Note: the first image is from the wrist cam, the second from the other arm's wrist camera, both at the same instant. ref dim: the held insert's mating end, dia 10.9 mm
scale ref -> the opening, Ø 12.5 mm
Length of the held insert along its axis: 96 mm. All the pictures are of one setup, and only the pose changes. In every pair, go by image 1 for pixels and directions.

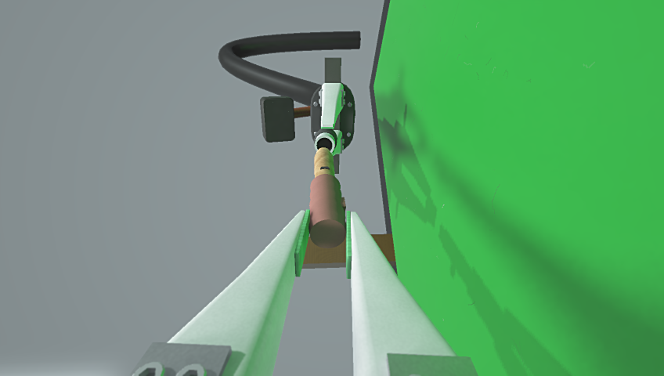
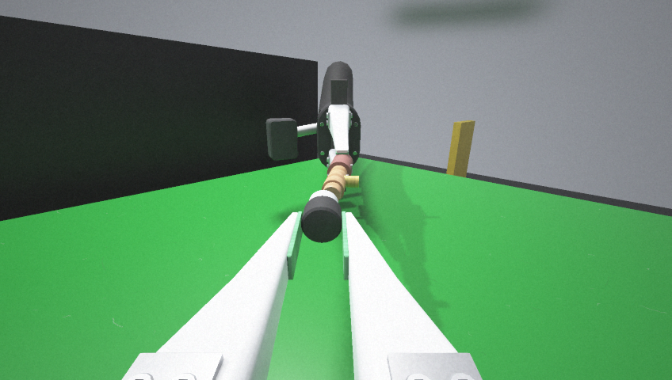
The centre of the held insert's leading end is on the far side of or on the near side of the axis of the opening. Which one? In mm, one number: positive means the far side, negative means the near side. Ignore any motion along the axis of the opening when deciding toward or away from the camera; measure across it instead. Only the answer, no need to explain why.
+3.7

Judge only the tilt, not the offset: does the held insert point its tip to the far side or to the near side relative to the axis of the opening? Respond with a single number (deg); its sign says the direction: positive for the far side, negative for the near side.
-4

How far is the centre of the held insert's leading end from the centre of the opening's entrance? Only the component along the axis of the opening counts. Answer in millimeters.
10.7 mm

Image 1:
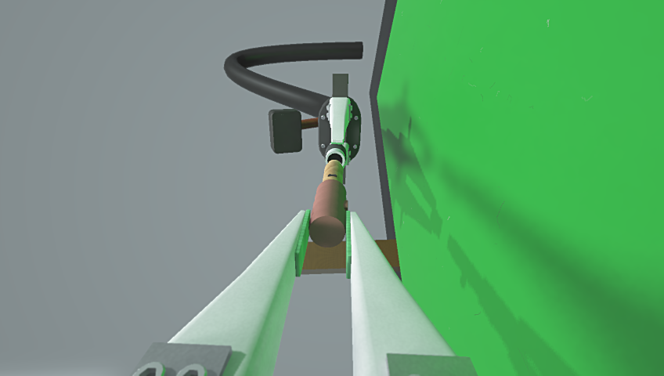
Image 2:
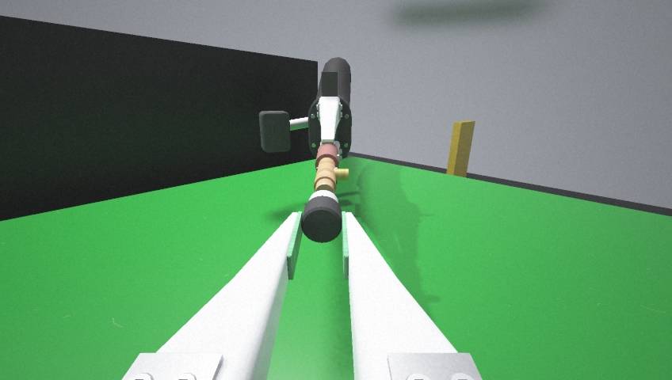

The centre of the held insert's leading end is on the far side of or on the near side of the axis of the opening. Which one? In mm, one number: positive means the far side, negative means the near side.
0.0

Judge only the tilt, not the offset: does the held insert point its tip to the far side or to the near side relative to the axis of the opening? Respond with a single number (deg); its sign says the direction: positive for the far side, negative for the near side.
0

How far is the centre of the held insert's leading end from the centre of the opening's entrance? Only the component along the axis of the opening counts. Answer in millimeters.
15.2 mm

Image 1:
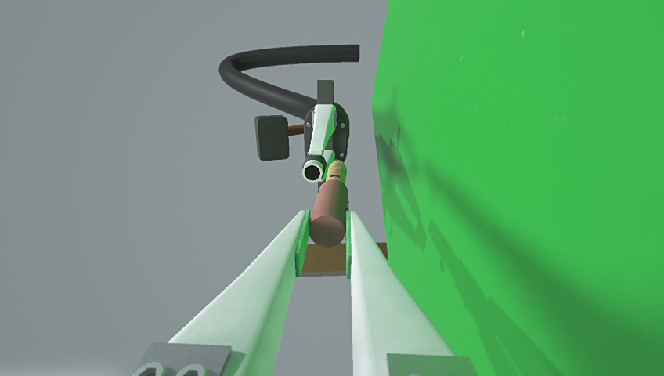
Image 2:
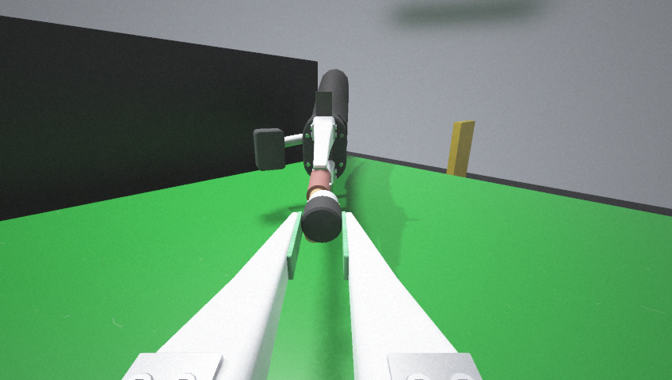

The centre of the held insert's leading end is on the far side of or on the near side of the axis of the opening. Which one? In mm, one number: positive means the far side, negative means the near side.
-10.3

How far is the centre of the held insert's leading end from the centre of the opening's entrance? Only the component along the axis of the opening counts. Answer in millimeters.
1.5 mm

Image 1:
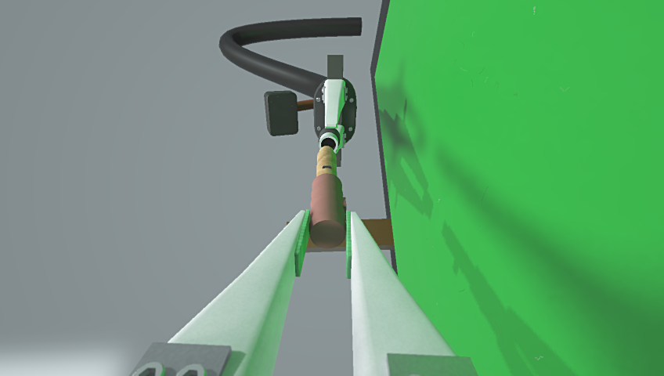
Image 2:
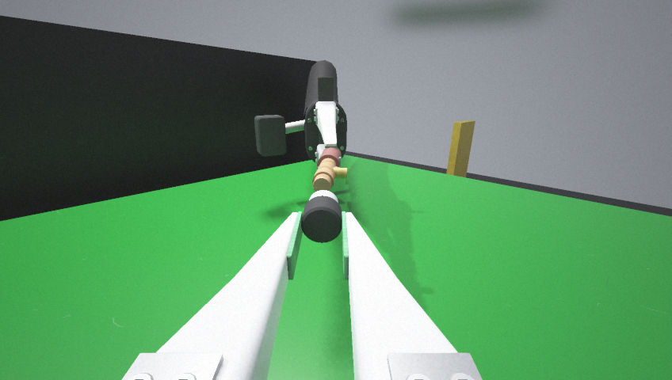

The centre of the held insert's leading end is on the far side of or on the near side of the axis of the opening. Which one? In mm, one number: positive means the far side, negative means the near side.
-2.1

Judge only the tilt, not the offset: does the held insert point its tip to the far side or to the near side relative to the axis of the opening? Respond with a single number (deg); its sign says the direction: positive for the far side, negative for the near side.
-3

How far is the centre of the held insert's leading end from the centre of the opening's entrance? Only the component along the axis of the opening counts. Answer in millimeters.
25.2 mm
